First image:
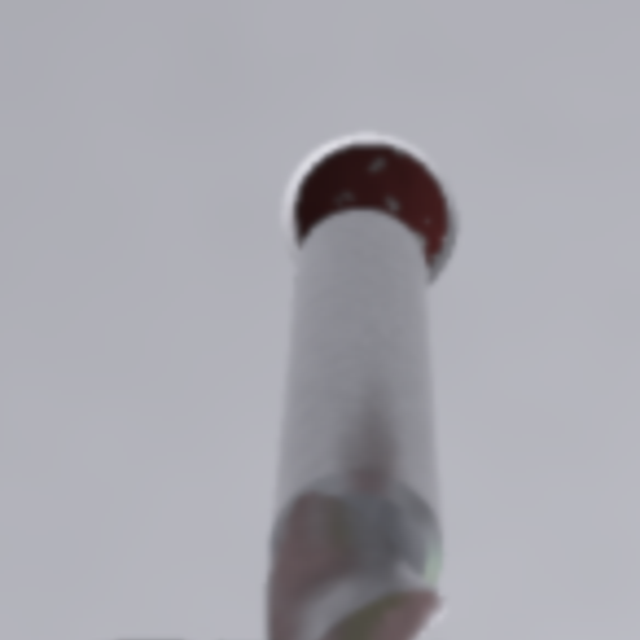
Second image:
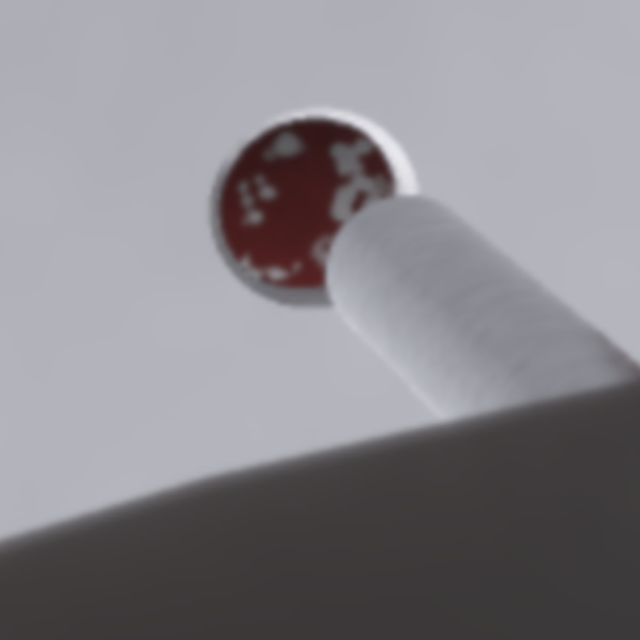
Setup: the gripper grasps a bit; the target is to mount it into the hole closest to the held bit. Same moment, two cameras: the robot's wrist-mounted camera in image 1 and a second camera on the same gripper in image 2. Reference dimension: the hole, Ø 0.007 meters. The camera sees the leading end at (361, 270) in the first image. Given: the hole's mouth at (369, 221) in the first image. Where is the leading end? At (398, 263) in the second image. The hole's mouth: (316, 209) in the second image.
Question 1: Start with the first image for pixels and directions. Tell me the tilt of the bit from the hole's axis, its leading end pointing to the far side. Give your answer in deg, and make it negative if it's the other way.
1

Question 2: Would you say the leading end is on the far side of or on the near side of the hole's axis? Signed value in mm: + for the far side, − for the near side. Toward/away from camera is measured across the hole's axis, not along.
-0.6

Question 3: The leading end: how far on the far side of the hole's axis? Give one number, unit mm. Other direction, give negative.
-0.6
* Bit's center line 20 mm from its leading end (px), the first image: (358, 434)
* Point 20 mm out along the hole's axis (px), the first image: (329, 364)
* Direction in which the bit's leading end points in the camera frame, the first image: [0.01, -0.39, 0.92]
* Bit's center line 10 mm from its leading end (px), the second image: (491, 349)
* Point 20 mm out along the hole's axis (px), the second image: (469, 333)
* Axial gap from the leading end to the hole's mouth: 9.3 mm
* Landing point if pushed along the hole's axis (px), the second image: (332, 211)
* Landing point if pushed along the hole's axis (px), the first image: (377, 210)
